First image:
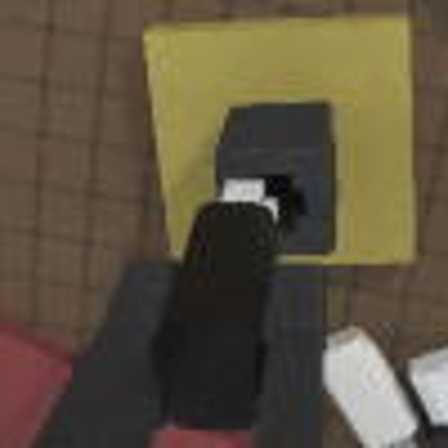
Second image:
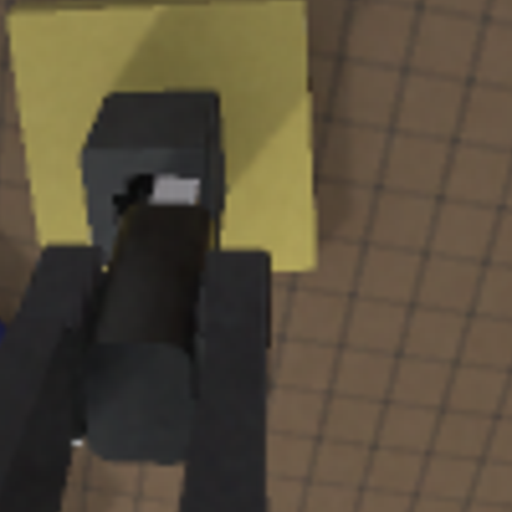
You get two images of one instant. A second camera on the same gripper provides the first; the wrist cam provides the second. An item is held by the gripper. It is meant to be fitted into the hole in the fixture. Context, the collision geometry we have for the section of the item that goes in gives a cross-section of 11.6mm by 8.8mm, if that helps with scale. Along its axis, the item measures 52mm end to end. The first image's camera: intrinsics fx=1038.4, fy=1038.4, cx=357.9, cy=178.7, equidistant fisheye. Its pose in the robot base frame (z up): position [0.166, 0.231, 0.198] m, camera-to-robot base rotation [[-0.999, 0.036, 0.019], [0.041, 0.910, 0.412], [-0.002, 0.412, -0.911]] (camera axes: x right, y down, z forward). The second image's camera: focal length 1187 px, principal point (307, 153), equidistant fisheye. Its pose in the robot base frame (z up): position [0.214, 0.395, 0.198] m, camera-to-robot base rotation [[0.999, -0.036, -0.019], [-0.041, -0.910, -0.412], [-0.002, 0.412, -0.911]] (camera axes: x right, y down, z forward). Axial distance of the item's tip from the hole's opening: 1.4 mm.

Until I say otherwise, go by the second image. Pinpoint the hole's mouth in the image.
(149, 208)

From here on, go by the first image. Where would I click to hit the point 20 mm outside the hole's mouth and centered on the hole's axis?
(265, 258)

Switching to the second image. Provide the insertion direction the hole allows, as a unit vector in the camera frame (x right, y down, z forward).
[0.00, -0.41, 0.91]

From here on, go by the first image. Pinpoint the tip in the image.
(246, 210)

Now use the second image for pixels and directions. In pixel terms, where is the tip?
(179, 210)

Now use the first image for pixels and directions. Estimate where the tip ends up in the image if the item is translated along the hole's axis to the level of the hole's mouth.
(247, 207)

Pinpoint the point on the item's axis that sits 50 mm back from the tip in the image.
(210, 370)

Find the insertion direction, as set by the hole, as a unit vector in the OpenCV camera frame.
[0.00, -0.41, 0.91]

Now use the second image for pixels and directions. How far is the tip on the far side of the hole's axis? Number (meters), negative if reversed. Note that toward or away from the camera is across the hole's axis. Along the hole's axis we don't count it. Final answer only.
-0.002

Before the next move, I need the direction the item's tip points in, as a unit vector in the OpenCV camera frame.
[0.00, -0.41, 0.91]

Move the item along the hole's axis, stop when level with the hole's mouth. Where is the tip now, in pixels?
(180, 206)

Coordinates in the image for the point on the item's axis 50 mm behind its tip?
(140, 396)

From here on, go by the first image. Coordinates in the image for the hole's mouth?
(274, 205)
